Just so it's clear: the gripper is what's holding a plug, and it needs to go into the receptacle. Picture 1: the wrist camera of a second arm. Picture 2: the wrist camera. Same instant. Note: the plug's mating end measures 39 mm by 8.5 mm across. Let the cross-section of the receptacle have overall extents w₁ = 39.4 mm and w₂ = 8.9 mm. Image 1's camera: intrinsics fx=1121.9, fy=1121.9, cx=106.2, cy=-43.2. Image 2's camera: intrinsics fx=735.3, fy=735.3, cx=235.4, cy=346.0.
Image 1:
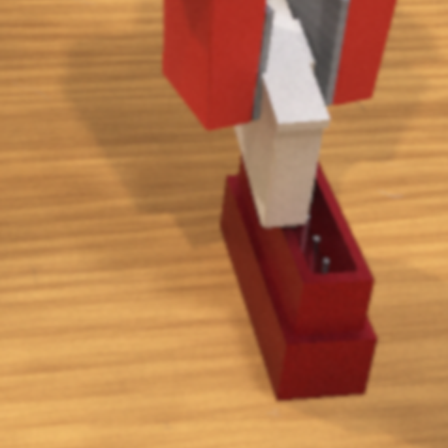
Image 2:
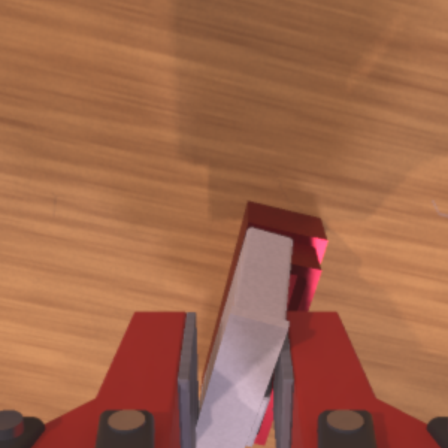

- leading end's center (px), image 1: (261, 148)
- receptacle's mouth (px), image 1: (303, 200)
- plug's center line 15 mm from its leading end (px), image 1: (268, 94)
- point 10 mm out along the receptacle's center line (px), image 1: (311, 159)
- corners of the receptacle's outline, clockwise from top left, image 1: (256, 139), (297, 137), (359, 271), (311, 274)
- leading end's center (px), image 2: (244, 316)
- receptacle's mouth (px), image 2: (260, 357)
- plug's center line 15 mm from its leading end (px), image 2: (236, 364)
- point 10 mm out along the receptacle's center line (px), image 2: (262, 382)
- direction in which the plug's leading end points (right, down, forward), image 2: [0.11, -0.60, 0.79]
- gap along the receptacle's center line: 4.7 mm
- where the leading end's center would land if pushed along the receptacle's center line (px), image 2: (244, 306)
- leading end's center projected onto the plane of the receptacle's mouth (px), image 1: (258, 166)
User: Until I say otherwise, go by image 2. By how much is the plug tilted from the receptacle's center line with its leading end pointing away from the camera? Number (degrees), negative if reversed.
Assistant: -8
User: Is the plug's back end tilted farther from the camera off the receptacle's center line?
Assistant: yes
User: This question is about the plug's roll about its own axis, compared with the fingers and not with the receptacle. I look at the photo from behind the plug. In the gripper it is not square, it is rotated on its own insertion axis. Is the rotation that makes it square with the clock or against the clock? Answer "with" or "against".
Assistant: against
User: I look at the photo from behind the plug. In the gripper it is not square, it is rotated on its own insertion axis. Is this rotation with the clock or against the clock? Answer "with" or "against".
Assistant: with
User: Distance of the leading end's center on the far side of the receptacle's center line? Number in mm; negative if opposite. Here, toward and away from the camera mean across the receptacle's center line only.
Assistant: -12.0
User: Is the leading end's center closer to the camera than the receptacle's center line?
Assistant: yes
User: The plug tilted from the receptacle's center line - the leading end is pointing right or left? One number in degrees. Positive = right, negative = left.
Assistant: 6
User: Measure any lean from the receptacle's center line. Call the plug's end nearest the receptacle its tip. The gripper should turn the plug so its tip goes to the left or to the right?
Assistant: So the tip goes to the left.
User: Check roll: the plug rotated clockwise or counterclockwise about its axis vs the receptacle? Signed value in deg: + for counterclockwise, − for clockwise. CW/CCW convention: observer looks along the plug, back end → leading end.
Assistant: -1
